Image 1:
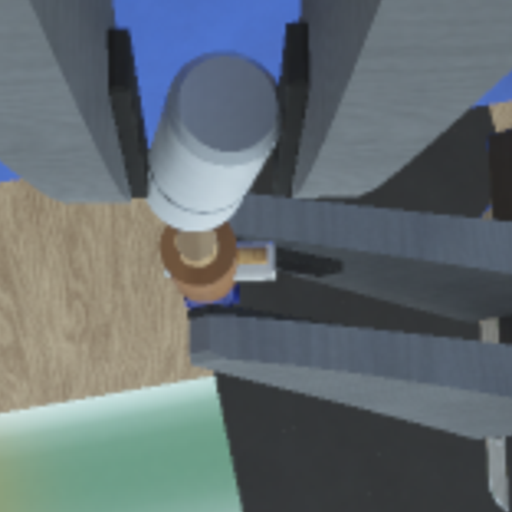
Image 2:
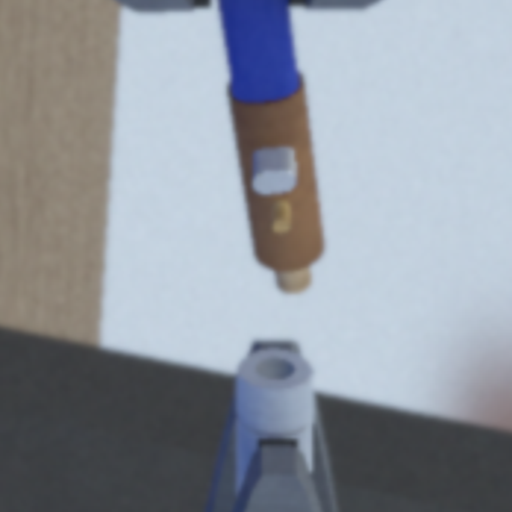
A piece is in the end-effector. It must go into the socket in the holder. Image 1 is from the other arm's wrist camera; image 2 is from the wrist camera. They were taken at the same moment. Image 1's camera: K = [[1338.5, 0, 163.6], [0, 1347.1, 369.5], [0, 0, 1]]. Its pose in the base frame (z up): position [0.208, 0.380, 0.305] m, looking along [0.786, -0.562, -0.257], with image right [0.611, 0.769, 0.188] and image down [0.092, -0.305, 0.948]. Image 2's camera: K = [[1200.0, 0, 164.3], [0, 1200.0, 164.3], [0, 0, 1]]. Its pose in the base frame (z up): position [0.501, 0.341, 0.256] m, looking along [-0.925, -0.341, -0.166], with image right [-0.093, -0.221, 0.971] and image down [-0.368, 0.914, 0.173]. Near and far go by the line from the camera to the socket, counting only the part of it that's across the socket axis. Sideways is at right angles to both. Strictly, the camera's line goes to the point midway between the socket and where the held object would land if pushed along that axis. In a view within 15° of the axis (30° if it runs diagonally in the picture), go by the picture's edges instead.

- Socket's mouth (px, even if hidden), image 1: [192, 182]
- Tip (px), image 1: [196, 241]
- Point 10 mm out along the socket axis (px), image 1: [180, 208]
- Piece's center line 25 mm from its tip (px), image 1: [203, 263]
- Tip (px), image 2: [294, 283]
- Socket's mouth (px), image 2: [275, 368]
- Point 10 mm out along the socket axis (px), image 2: [276, 309]
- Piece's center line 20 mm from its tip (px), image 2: [277, 165]
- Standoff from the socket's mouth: 16 mm
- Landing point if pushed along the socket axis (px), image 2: [292, 379]
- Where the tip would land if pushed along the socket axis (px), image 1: [216, 203]

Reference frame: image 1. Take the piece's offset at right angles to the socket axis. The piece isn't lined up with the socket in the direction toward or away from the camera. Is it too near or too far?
Too near

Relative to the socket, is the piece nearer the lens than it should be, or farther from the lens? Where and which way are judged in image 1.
Nearer

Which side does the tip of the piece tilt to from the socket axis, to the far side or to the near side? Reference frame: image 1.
Near side

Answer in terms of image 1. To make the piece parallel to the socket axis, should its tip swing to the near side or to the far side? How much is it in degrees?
12° to the far side

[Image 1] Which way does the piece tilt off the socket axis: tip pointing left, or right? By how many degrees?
6° left

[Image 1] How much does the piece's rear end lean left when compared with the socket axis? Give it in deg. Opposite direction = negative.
-6

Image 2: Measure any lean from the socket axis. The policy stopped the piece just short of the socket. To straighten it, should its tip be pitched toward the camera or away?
Its tip should be pitched toward the camera.

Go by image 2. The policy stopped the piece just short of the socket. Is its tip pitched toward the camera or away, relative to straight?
Its tip is pitched away from the camera.
